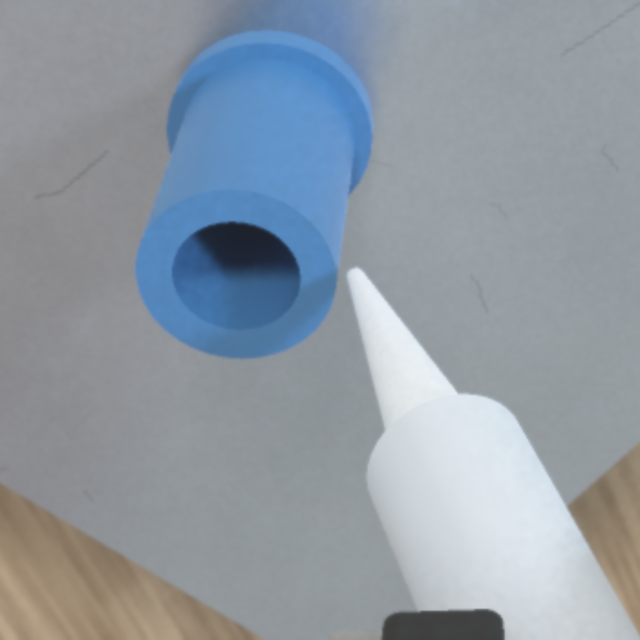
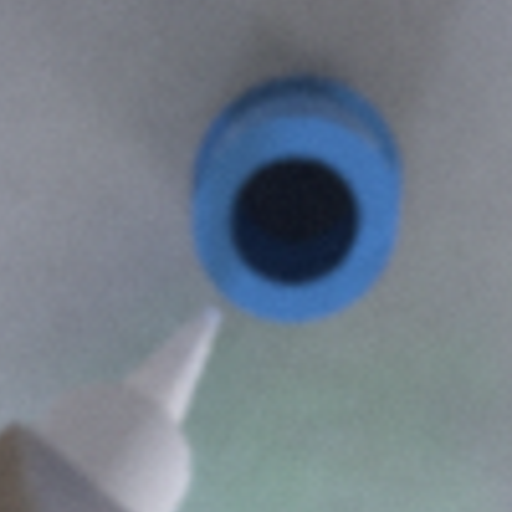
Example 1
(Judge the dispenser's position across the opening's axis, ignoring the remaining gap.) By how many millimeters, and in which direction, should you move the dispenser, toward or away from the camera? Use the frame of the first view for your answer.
3.3 mm away from the camera
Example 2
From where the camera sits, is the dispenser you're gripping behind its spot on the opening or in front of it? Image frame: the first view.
In front
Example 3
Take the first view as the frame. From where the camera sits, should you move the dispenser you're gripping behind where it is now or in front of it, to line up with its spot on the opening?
Behind
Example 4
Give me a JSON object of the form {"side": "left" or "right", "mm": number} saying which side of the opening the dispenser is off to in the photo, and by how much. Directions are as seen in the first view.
{"side": "right", "mm": 11.6}
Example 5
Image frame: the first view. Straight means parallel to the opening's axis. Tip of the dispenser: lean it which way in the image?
Right
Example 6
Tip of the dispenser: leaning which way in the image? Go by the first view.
Left
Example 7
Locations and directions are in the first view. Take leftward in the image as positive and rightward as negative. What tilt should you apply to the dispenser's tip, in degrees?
-17.1°
